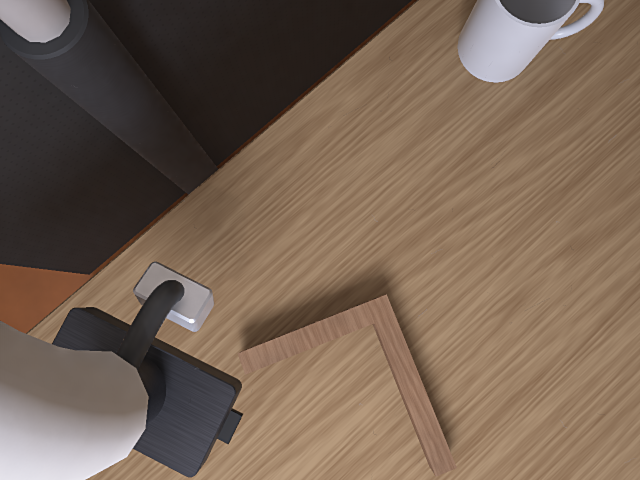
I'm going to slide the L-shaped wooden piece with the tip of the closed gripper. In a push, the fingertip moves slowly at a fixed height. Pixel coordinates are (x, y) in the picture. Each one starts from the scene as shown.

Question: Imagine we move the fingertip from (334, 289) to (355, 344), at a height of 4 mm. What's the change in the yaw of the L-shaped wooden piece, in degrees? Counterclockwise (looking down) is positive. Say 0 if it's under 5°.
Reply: 0

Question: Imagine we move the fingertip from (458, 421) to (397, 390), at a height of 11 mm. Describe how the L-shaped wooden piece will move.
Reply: It slides, and turns clockwise by about 15° (seen from above).

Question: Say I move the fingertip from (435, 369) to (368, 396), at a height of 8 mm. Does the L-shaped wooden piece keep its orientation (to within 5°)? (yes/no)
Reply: no

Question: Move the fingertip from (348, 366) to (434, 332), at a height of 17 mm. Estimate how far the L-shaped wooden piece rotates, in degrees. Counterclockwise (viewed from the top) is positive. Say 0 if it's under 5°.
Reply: 0
